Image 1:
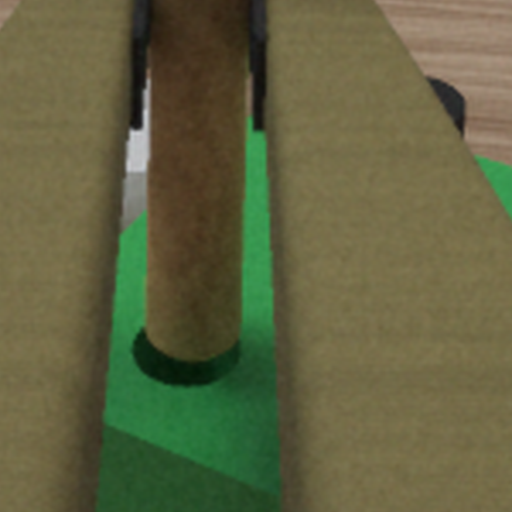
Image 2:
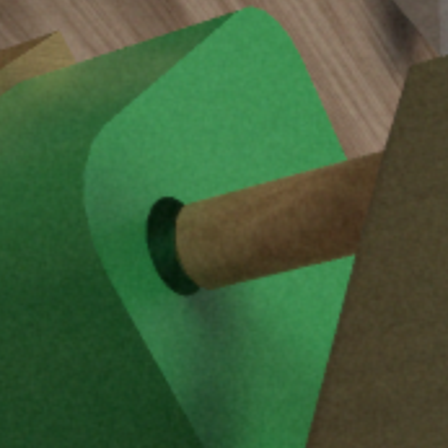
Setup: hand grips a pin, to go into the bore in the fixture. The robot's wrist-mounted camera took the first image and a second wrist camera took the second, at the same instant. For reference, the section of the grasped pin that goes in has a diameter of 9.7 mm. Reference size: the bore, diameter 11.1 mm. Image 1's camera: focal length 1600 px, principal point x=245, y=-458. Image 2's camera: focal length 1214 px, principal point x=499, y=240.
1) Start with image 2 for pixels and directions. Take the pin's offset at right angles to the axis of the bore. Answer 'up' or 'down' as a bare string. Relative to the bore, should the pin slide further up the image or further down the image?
up
